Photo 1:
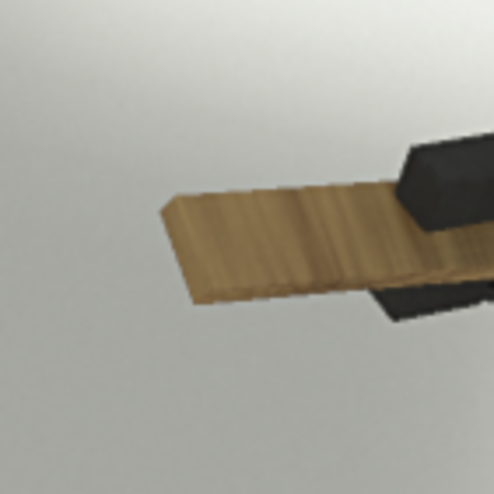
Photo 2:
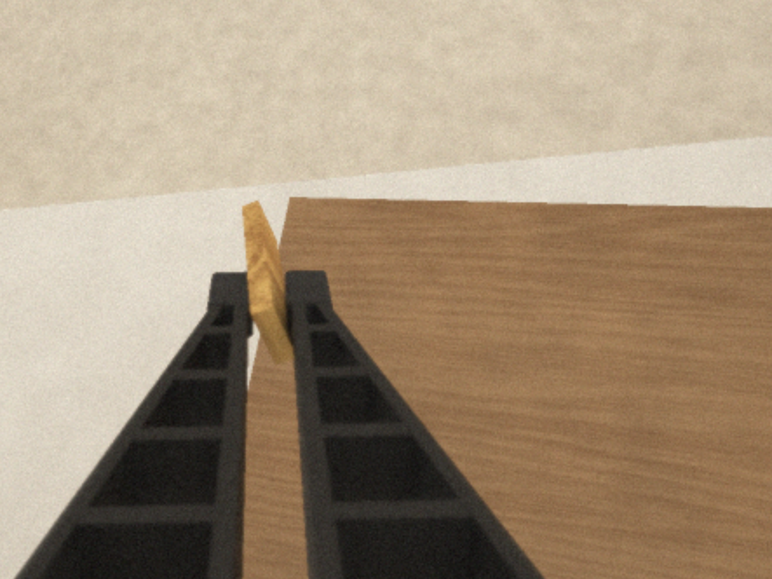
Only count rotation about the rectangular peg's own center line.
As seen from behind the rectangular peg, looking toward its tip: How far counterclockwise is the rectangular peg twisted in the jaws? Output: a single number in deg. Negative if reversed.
21
